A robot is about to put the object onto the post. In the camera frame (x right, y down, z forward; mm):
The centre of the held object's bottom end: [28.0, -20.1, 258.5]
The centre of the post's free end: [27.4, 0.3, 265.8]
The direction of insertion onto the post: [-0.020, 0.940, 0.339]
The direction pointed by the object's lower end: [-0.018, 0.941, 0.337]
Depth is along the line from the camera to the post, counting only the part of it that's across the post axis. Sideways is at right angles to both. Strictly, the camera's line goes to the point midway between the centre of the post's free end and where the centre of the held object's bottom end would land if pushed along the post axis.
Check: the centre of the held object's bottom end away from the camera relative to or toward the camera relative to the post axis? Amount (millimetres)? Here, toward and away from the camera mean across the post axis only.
0.1 mm away

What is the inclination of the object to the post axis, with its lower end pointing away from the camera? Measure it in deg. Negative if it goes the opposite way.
0

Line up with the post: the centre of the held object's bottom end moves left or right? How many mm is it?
0.1 mm left
